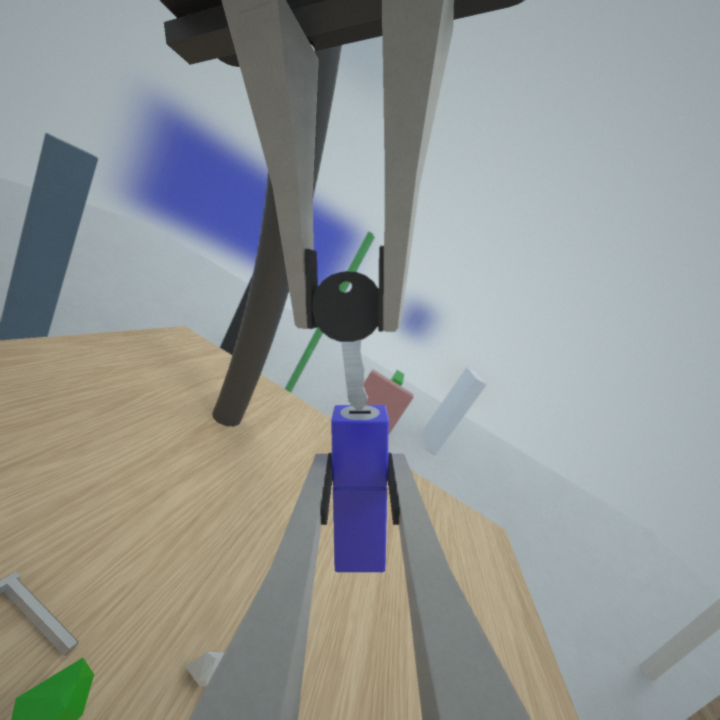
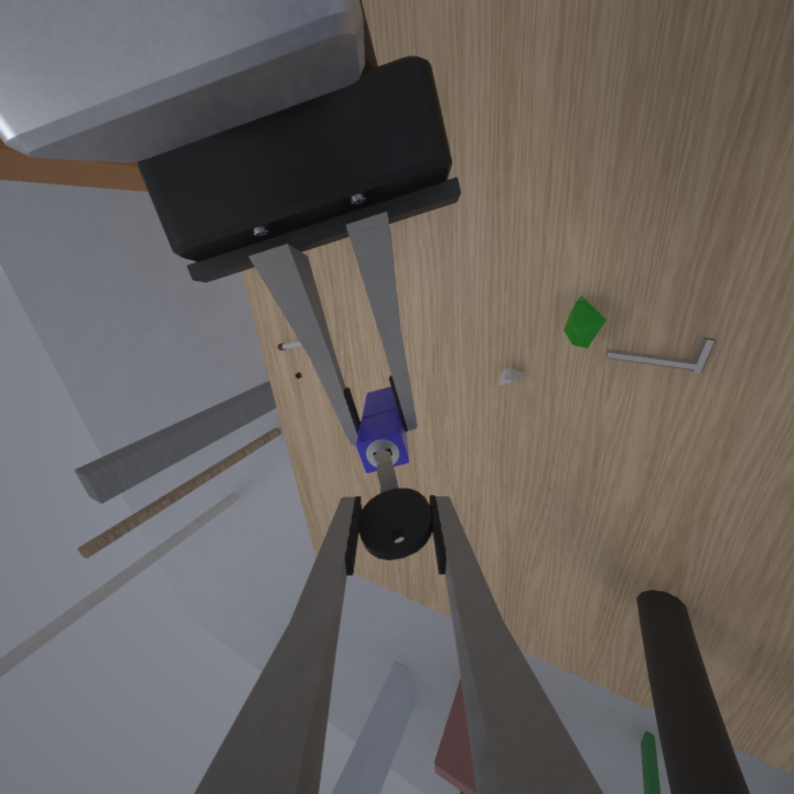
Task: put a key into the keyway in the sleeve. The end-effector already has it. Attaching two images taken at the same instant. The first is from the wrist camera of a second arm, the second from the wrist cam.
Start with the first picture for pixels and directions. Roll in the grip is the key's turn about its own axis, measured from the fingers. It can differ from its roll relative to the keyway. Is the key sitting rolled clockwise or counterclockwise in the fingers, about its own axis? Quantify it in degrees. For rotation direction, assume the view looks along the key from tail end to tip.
counterclockwise, 13.0 degrees

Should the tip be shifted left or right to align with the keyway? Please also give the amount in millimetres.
right, 0.1 mm

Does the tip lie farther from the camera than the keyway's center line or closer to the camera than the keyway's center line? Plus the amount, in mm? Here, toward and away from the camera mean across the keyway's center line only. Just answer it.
closer, 1.8 mm

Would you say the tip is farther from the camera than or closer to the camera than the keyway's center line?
closer

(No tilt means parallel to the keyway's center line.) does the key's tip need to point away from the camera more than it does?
yes
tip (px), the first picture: [359, 409]
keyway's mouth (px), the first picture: [359, 412]
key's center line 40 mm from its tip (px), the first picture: [344, 280]
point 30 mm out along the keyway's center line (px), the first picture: [359, 318]
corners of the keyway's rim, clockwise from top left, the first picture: [349, 410], [370, 410], [371, 414], [348, 414]
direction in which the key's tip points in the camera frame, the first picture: [0.11, 0.99, 0.04]
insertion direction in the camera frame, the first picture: [0.00, 0.98, 0.22]
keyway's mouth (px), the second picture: [382, 453]
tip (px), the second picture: [381, 452]
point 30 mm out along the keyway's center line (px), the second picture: [379, 506]
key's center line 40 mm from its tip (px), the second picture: [400, 545]
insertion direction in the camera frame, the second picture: [-0.01, -0.36, 0.93]
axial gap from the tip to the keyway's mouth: 1.8 mm
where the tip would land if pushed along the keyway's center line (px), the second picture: [381, 449]
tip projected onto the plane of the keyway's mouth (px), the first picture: [359, 414]
